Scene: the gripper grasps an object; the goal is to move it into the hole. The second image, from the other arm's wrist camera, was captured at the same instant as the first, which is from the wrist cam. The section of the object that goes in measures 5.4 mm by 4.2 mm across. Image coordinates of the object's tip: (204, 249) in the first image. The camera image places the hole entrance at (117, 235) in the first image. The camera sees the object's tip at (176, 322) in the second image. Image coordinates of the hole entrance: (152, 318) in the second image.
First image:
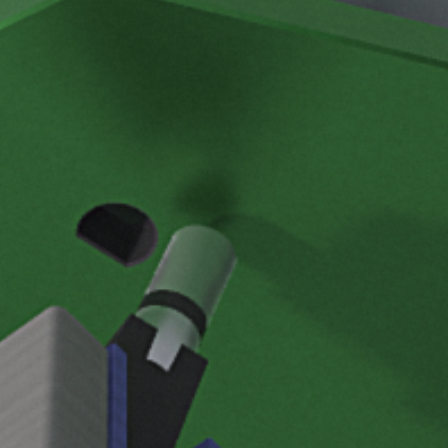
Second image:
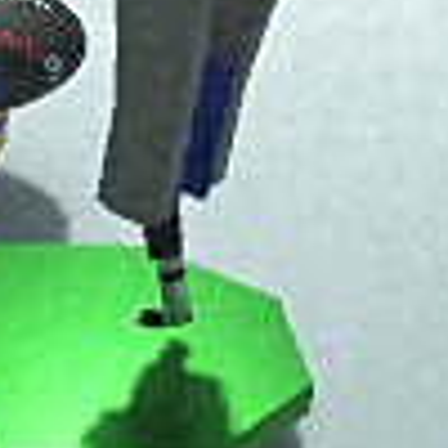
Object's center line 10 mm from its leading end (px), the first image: (163, 338)
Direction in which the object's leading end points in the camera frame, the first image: [0.34, -0.59, 0.73]
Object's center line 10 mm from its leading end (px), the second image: (167, 263)
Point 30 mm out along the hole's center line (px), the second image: (164, 151)
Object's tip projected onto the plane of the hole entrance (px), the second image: (174, 338)
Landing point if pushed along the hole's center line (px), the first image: (205, 226)

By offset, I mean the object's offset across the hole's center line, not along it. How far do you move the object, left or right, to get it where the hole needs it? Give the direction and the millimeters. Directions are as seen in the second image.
4.0 mm left

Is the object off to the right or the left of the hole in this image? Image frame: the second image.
The right

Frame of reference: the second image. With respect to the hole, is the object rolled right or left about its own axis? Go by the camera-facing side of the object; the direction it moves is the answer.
Right

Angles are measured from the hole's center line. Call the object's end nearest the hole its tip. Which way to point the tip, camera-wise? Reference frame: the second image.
Away from the camera.

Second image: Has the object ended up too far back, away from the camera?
No

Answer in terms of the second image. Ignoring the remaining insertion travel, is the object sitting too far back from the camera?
No.

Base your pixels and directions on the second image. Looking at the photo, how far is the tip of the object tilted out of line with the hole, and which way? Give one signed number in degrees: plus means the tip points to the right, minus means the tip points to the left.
12°
